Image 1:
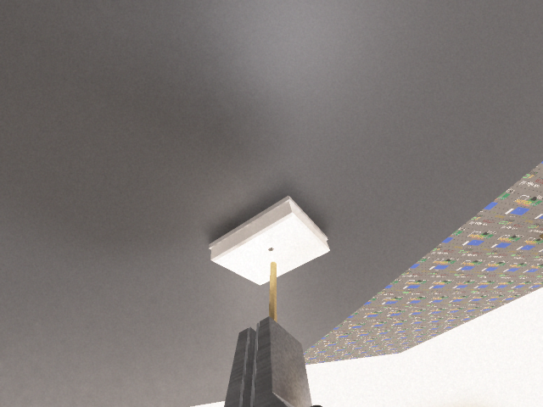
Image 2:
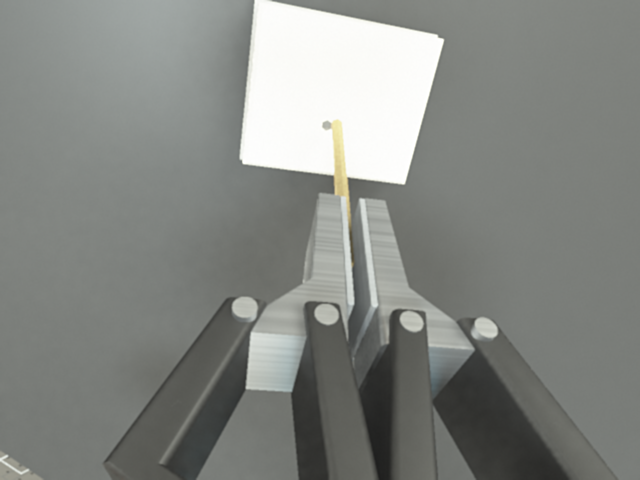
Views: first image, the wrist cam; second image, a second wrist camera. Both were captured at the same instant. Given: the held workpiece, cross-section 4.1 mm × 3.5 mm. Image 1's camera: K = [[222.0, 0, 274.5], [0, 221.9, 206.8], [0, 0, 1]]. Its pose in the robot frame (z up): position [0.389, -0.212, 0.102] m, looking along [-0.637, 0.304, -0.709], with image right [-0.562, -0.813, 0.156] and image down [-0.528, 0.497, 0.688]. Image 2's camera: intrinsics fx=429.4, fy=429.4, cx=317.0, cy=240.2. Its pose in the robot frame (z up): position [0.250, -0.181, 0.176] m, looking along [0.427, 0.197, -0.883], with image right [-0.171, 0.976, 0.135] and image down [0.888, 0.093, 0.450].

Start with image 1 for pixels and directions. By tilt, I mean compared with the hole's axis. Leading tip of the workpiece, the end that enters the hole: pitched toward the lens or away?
Away

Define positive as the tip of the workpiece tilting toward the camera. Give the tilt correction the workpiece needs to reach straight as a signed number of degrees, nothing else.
20

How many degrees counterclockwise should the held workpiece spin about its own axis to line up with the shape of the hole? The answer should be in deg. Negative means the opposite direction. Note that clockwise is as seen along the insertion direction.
-2

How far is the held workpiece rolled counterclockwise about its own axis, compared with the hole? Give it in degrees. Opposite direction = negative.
+2

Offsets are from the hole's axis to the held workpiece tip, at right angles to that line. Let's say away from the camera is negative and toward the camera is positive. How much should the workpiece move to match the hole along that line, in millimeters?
+3.4 mm

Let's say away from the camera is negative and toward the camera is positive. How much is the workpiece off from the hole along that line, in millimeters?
-3.4 mm

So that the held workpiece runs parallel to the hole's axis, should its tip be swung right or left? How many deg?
left, 7°

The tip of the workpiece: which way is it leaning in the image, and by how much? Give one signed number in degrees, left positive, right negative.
-7°
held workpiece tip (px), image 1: (273, 263)
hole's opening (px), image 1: (270, 249)
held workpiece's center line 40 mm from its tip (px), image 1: (272, 316)
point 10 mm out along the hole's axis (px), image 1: (273, 262)
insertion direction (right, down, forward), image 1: [-0.16, -0.69, 0.71]
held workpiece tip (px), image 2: (336, 123)
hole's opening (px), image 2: (326, 125)
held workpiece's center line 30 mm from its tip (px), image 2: (340, 175)
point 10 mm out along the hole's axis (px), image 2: (331, 131)
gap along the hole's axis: 8.9 mm
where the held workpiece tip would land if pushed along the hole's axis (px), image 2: (332, 118)
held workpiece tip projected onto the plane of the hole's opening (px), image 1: (271, 252)

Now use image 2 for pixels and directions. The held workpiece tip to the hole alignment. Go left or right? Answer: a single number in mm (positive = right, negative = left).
-2.2

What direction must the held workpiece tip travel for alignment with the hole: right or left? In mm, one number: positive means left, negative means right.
+2.2
